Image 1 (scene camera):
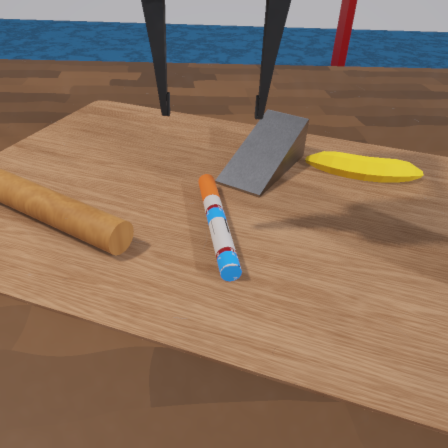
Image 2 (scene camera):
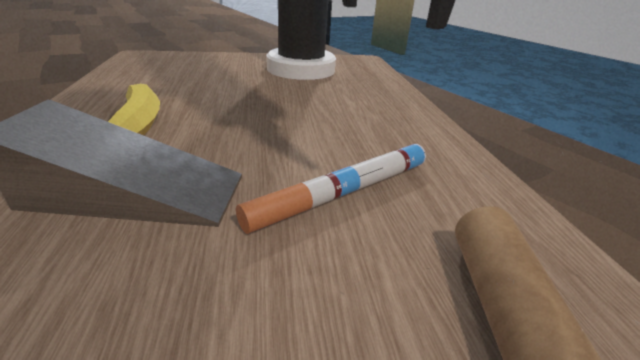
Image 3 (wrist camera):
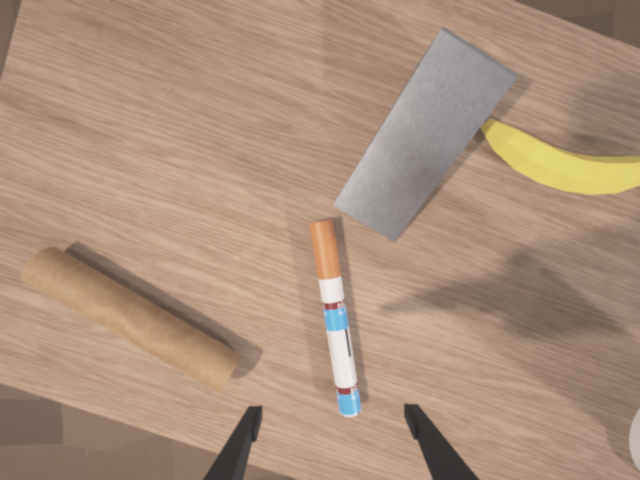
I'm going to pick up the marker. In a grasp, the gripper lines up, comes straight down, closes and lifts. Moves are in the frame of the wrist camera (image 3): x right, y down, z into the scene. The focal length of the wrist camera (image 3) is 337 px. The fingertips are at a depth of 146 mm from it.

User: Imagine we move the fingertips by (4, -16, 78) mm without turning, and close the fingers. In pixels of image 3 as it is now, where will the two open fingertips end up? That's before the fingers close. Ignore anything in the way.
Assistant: (288, 327) and (380, 326)

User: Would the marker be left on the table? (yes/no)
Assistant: yes

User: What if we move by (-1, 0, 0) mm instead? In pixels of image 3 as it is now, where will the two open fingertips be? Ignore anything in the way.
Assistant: (260, 411) and (401, 409)

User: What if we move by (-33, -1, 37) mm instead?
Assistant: (212, 374) and (325, 373)
